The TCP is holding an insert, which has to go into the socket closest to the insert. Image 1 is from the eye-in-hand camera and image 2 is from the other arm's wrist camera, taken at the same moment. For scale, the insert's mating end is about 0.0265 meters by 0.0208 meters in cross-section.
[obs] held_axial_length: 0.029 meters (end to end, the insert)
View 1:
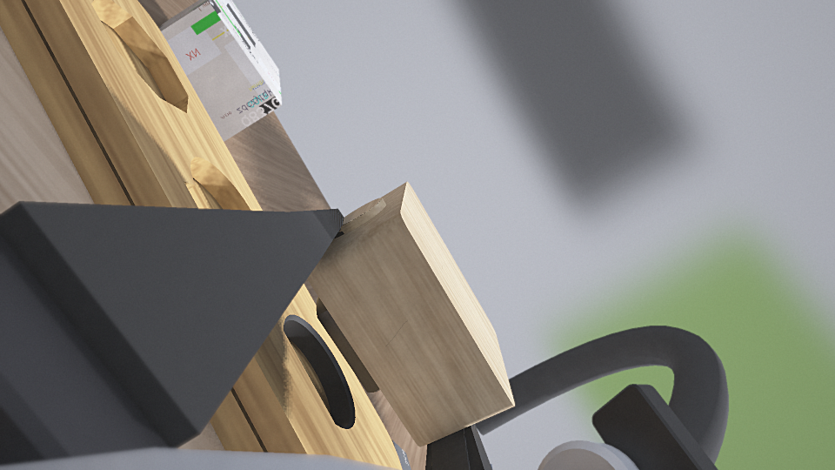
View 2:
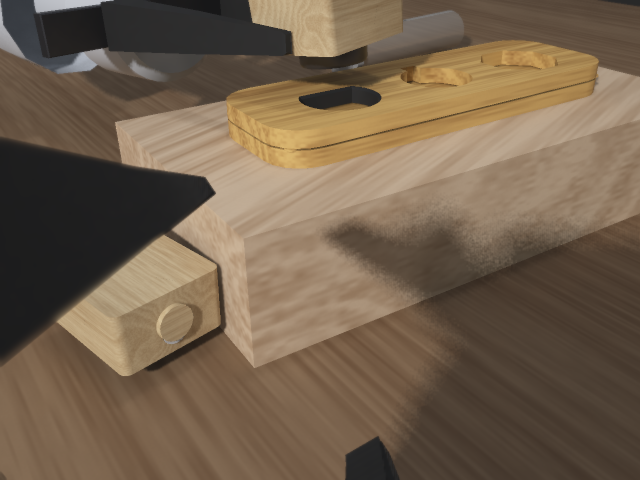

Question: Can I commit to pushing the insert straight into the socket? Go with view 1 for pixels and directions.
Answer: No. Tilt the insert's rear end 3 degrees up in the image and 6 degrees away from the camera, pivoting on its leading end. Turn it 19 degrees clockwise, as seen from its rear end. Shift the insert 2.7 mm down in the image and 8.3 mm away from the camera. Then slide it straight in.
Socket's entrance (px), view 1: [321, 369]
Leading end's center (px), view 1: [347, 341]
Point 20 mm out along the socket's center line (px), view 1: [390, 328]
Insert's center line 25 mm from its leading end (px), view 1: [442, 291]
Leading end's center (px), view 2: [333, 61]
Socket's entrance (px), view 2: [339, 97]
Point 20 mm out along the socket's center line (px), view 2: [339, 43]
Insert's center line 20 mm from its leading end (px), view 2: [327, 6]
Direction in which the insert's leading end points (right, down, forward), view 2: [0.11, 0.89, 0.44]
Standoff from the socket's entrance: 11.4 mm
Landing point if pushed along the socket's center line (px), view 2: [333, 90]
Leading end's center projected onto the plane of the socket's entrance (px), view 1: [305, 365]
